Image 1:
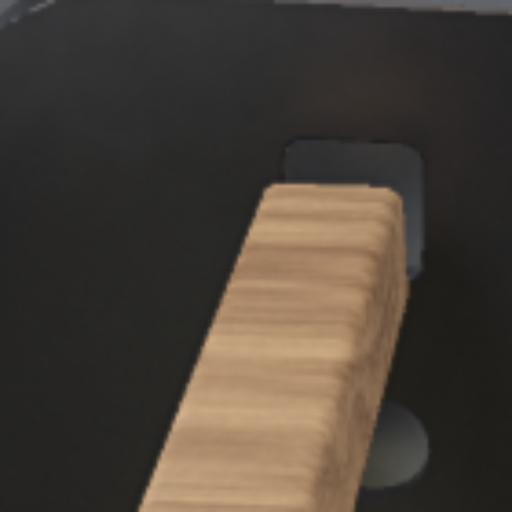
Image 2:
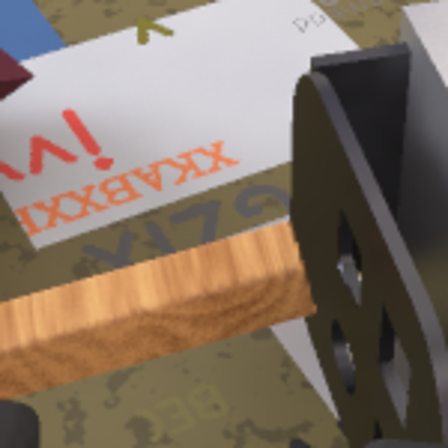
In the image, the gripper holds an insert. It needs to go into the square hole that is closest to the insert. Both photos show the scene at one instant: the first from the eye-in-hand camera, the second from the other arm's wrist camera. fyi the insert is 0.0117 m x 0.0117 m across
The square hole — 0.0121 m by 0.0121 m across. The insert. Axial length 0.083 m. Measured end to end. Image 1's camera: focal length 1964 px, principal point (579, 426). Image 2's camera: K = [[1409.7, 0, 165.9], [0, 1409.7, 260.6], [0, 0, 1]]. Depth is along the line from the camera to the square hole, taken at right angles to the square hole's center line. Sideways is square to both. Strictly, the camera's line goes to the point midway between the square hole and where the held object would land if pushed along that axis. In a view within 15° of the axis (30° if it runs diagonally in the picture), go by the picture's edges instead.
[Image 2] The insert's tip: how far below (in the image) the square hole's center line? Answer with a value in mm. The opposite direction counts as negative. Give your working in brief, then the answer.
Tip at (303, 266), square hole at (349, 258)
Gap along the axis ≈ 7.3 mm
Pushed straight in, it lands at (348, 259)
Its miss has a component of 0.7 px down in the image
Scale that way ≈ 6.39 px/mm
Offset = 0.7 / 6.39 = 0.1 mm
So: 0.1
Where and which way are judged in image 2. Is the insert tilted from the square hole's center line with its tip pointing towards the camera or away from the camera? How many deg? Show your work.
If it were straight, the insert would be seen about 79° from end-on
It's seen about 89° from end-on
Its rear end leans 89 - 79 = 10° away from the camera, so its tip points towards the camera
So: towards, 10°
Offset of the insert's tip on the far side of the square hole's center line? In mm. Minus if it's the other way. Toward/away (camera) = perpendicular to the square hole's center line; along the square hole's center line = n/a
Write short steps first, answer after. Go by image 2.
Image 2: tip at (303, 266), square hole at (349, 258)
Image 1: tip at (337, 244), square hole at (352, 210)
Let g be the gap along the axis, d the offset away from image 2's camera, and s the offset downward in image 2
s ≈ 0.1 mm
In image 2 it looks 7.3 mm out along the axis: 0.97 g + 0.23 d = 7.3
In image 1 it looks 3.1 mm out along the axis: 0.34 g + 0.85 d + 0.4 s = 3.1
Solving: g = 7.4 mm, d = 0.7 mm
So: 0.7
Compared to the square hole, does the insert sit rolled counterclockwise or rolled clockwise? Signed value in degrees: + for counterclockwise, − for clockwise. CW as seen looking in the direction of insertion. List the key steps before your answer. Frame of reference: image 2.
Across its tip, its midline runs from (296, 242) to (309, 290)
Matched to the square hole, that would run from (296, 243) to (308, 289)
So it's rolled about 2° counterclockwise
So: 2
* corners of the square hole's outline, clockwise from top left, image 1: (283, 139), (422, 146), (420, 278), (284, 271)
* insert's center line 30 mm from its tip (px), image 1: (267, 460)
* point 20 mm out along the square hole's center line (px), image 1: (321, 292)
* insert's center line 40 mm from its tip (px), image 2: (58, 336)
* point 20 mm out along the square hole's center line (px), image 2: (223, 279)
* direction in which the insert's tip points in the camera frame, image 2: [0.96, -0.27, -0.07]
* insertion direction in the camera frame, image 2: [0.98, -0.16, 0.10]
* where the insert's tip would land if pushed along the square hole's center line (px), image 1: (347, 216)
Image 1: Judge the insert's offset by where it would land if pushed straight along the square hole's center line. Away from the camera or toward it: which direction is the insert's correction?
Toward the camera.
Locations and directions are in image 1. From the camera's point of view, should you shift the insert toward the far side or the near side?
The near side
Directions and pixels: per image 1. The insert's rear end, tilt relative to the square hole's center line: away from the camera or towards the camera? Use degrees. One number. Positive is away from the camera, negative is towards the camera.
12
